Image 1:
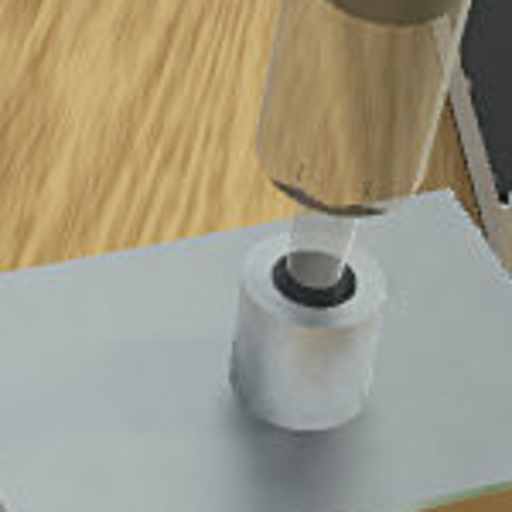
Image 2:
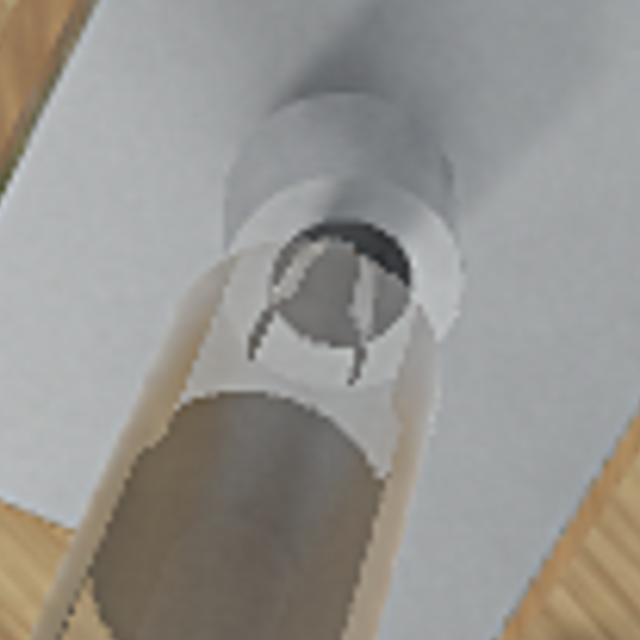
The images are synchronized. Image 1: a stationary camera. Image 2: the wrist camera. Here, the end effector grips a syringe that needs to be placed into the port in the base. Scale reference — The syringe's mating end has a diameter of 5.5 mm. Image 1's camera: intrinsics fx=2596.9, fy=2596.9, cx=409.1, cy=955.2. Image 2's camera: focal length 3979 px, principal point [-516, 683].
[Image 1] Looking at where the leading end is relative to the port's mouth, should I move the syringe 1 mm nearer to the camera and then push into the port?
No. That move goes the wrong way. Swing the syringe's tail end 3 degrees to the left and 8 degrees further from the camera, pivoting on its leading end. Shift the syringe 1 mm further from the camera. Then guide it straight in.

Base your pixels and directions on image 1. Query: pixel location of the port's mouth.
[314, 279]

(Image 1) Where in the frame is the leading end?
[314, 267]

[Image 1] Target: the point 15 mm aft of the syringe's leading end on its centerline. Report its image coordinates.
[345, 132]

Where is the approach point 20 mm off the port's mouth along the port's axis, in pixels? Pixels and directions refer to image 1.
[345, 69]

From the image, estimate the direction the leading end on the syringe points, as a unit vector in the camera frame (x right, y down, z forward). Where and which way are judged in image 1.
[-0.19, 0.45, 0.87]

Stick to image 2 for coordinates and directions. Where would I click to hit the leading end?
[330, 281]

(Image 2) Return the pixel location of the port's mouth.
[341, 283]

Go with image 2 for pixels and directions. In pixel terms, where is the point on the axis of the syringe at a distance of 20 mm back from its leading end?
[280, 426]

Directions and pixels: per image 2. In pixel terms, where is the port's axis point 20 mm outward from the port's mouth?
[347, 464]

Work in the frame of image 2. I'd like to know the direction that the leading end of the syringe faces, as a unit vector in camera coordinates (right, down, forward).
[0.30, -0.42, 0.86]

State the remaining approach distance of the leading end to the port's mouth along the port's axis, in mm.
2 mm

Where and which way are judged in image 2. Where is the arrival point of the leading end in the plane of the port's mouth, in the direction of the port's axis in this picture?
[330, 264]

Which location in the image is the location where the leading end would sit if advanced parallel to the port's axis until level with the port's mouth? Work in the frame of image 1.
[311, 288]

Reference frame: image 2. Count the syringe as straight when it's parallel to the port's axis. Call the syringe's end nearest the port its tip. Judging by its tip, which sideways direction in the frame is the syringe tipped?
Right

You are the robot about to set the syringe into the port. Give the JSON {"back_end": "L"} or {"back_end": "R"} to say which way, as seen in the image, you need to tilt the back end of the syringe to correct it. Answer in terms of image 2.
{"back_end": "R"}
